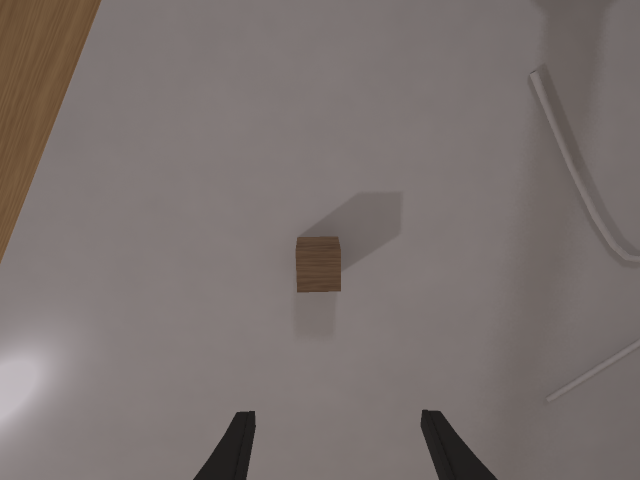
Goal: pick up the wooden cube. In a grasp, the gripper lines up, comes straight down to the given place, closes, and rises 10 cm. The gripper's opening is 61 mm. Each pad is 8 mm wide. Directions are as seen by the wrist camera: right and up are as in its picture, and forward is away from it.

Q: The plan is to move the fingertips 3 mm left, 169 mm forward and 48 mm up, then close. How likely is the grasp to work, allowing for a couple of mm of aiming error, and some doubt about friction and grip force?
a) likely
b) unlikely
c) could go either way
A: a
